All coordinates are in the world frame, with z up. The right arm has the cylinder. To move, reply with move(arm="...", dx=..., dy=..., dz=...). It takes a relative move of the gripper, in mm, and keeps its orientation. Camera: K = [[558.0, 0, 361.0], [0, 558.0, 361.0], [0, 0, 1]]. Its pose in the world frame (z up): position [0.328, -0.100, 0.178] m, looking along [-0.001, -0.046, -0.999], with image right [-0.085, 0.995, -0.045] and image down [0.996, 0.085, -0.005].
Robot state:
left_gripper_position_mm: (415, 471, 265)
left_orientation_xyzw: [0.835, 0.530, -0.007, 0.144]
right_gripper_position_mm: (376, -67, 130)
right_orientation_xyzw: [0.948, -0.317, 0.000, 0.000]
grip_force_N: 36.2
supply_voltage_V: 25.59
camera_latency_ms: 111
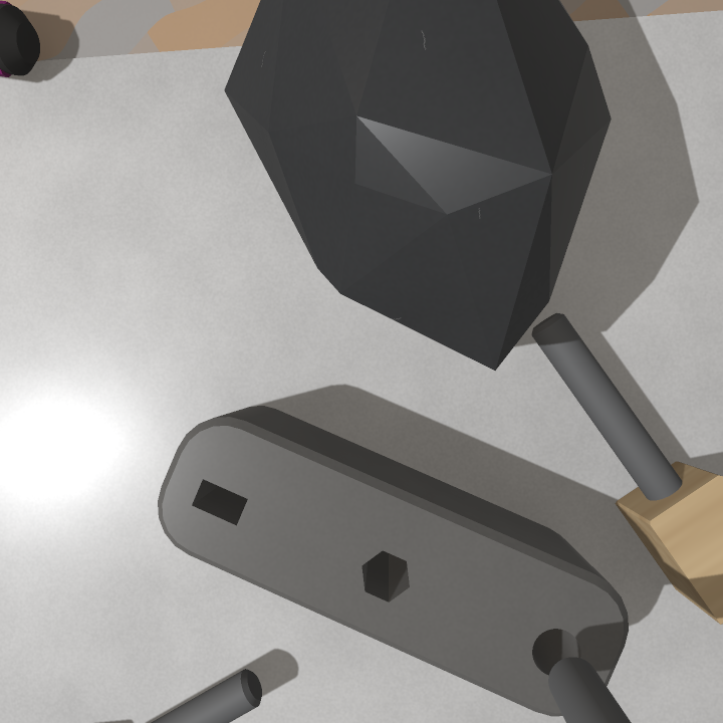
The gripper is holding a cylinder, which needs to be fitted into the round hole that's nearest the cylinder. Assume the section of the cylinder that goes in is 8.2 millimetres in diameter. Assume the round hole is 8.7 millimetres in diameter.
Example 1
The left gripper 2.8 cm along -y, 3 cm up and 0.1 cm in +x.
move(arm="left", dx=1, dy=-28, dz=30)
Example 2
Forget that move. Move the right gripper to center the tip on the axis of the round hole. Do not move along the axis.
move(arm="right", dx=0, dy=0, dz=0)
